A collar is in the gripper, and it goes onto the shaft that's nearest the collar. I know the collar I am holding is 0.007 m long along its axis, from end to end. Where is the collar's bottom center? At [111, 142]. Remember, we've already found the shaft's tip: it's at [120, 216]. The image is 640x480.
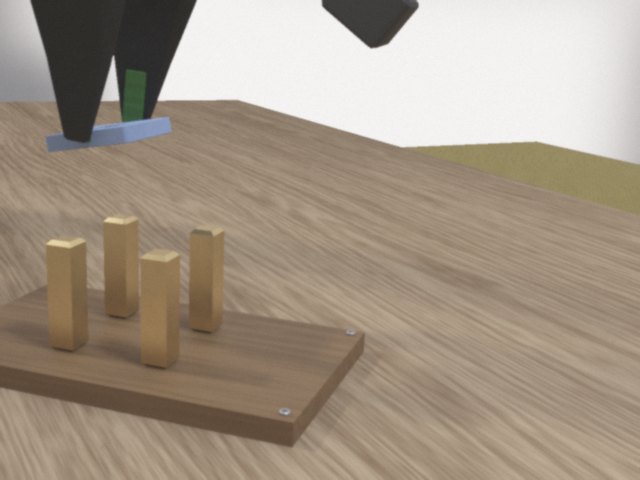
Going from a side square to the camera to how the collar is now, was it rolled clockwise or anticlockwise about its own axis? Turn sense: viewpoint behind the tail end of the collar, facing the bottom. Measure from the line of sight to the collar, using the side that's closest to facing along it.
clockwise
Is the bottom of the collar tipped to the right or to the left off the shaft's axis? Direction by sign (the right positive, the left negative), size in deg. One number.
9.4
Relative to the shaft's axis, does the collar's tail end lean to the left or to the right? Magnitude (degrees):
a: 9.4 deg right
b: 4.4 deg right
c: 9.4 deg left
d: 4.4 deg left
c
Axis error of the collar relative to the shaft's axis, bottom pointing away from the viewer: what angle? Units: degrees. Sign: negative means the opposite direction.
-6.1
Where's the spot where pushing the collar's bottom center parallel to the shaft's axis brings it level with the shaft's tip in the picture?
[112, 217]
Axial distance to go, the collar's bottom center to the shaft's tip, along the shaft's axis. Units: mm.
35.2 mm
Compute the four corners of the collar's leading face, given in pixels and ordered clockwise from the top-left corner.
[46, 152], [97, 141], [173, 132], [128, 143]
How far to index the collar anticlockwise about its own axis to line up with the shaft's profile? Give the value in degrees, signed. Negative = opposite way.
-0.4
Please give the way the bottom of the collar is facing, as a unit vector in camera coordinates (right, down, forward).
[0.13, 0.97, 0.19]
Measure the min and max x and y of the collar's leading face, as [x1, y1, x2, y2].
[46, 132, 173, 152]
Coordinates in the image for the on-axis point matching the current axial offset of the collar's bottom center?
[120, 141]
